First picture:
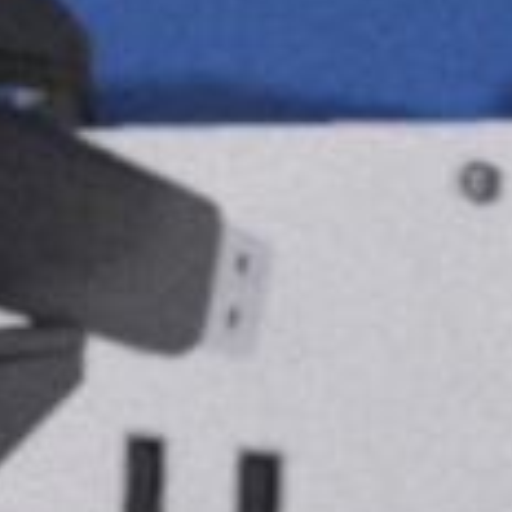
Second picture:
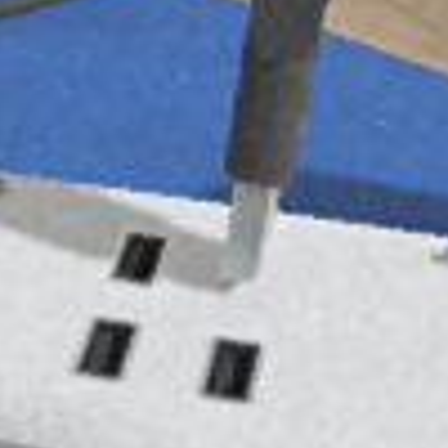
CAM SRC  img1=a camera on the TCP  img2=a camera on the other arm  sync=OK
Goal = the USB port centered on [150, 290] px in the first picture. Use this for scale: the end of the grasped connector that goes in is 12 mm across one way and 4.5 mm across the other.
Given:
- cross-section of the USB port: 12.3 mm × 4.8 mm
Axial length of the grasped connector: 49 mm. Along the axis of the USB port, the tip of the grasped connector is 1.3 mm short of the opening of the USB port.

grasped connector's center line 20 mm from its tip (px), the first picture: x=132, y=257
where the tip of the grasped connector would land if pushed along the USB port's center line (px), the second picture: x=243, y=275
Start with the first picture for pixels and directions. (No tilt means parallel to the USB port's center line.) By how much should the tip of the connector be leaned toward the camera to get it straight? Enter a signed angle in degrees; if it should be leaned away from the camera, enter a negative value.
2°
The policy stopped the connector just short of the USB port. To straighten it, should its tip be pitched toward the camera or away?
Its tip should be pitched toward the camera.
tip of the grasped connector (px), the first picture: x=246, y=300
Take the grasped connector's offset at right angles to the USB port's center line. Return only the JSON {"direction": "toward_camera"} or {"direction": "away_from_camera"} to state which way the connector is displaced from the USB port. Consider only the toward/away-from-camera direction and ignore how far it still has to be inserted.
{"direction": "toward_camera"}
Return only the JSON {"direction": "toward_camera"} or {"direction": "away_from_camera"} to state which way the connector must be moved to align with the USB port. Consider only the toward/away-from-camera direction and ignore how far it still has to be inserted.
{"direction": "away_from_camera"}
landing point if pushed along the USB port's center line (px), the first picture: x=253, y=299
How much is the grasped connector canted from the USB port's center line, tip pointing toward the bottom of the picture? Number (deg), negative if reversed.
12
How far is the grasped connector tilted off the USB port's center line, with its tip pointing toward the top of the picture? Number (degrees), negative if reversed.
-12
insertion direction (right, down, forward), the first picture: [0.60, 0.02, 0.80]
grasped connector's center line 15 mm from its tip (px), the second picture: x=264, y=146
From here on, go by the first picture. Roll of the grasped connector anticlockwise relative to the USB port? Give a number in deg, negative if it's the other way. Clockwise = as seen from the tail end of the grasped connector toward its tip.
-2
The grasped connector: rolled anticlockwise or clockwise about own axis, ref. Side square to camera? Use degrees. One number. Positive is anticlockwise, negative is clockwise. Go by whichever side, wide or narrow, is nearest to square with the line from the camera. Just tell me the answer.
13
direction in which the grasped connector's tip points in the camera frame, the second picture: [-0.08, 0.93, 0.35]
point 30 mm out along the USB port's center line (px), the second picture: x=163, y=32
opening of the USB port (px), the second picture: x=139, y=258
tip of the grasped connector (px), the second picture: x=244, y=266
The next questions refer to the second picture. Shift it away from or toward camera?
Away
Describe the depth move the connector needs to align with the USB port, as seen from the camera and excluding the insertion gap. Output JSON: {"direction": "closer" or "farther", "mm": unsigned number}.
{"direction": "farther", "mm": 1.4}
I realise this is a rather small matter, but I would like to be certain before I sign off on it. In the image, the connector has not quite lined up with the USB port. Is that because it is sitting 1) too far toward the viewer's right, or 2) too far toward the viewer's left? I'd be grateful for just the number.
1
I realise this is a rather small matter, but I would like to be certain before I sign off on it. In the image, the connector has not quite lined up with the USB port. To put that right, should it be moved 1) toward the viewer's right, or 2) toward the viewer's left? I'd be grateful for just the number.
2
